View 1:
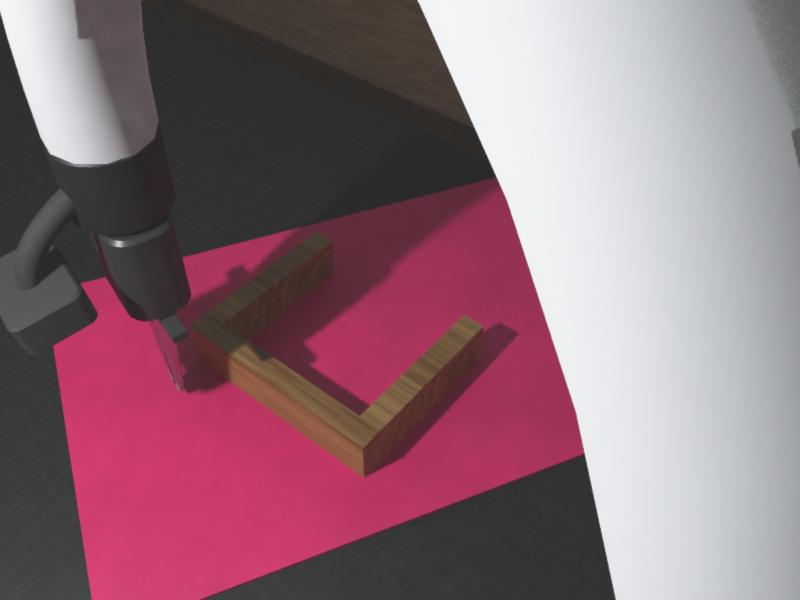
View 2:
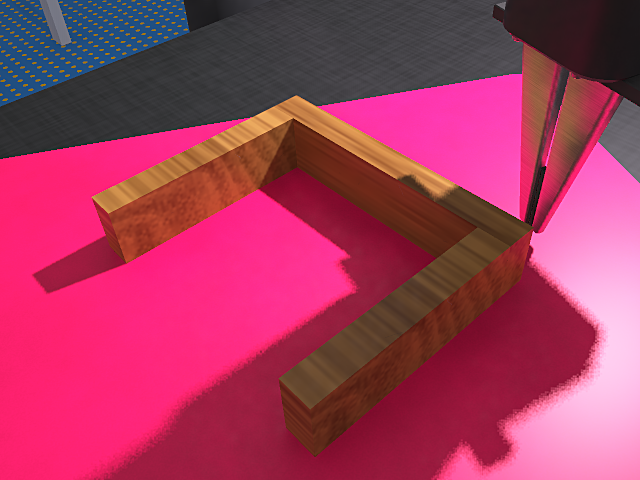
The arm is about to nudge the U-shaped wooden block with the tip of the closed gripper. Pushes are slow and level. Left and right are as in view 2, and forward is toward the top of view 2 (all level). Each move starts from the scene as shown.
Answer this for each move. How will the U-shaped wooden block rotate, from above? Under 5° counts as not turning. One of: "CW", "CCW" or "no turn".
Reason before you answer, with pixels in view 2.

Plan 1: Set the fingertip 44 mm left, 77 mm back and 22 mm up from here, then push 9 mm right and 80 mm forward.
Center of mass: (332, 220)
Path: (473, 323) to (462, 188)
Looking along the push, its line passes 61 mm right of the center of mass.
Pushing on the right turns it counterclockwise.
Answer: CCW

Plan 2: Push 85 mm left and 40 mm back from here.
Center of mass: (332, 220)
Path: (530, 225) to (361, 290)
Looking along the push, its line passes 40 mm left of the center of mass.
Pushing on the left turns it clockwise.
Answer: CW

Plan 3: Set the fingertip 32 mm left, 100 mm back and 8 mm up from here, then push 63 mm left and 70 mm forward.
Center of mass: (332, 220)
Path: (512, 396) to (336, 264)
Looking along the push, its line passes 18 mm left of the center of mass.
Pushing on the left turns it clockwise.
Answer: CW

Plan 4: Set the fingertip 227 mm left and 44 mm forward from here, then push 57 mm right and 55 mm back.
Center of mass: (332, 220)
Path: (96, 184) to (183, 251)
Looking along the push, its line passes 56 mm right of the center of mass.
Pushing on the right turns it counterclockwise.
Answer: CCW

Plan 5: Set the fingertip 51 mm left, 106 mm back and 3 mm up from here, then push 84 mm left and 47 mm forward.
Center of mass: (332, 220)
Path: (461, 418) to (244, 324)
Looking along the push, its line passes 69 mm left of the center of mass.
Pushing on the left turns it clockwise.
Answer: CW

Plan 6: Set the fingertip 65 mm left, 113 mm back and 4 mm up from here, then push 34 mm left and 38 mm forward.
Center of mass: (332, 220)
Path: (425, 434) to (327, 350)
Looking along the push, its line passes 51 mm left of the center of mass.
Pushing on the left turns it clockwise.
Answer: CW

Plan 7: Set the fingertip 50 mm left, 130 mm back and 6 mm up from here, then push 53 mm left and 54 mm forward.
Center of mass: (332, 220)
Path: (477, 478) to (320, 349)
Looking along the push, its line passes 56 mm left of the center of mass.
Pushing on the left turns it clockwise.
Answer: CW
